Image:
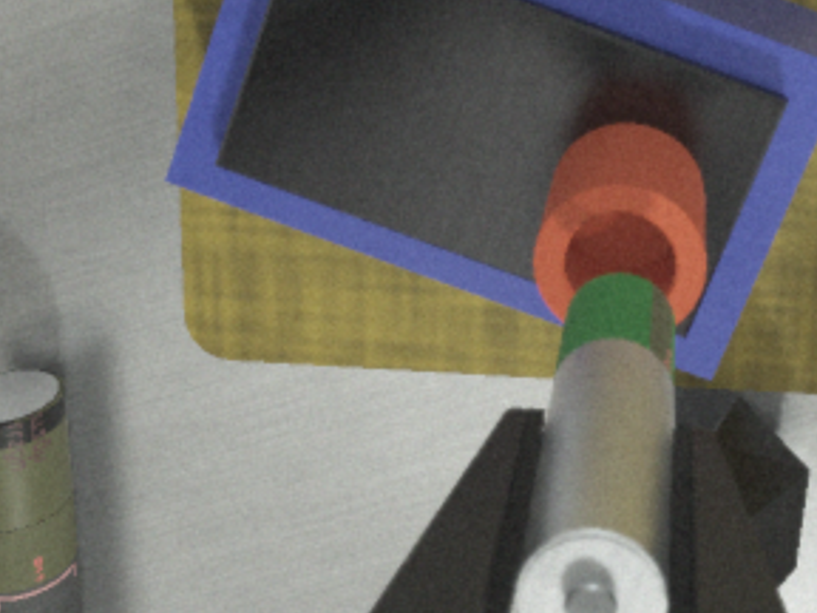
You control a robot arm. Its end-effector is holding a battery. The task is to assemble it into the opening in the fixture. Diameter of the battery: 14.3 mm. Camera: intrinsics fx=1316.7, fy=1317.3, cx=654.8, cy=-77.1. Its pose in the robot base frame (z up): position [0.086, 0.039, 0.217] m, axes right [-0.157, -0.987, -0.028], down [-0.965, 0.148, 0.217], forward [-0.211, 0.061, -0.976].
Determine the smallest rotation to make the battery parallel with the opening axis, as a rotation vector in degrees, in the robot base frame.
[0, 0, 0]
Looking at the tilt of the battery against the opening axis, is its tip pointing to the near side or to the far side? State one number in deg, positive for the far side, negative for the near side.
0
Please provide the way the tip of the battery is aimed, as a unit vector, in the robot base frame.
[0.00, 0.00, -1.00]
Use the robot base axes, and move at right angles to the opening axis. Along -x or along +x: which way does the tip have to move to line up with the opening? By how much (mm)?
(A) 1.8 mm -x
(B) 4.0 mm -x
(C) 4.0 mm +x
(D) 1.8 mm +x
C
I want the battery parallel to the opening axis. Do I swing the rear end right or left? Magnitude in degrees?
0°
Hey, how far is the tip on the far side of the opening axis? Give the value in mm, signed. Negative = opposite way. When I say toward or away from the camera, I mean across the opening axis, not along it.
3.9
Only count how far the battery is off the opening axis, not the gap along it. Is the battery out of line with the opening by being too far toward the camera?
No
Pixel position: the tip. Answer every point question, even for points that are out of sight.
(620,322)
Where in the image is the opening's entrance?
(619,265)
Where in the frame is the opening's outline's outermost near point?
(625,213)
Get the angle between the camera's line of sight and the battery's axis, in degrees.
30
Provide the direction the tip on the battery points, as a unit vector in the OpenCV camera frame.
[0.03, -0.22, 0.98]
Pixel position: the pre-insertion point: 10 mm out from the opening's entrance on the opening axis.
(615,302)
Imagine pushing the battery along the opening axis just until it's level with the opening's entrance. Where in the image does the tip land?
(623,292)
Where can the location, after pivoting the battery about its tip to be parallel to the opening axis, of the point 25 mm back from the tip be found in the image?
(608,437)
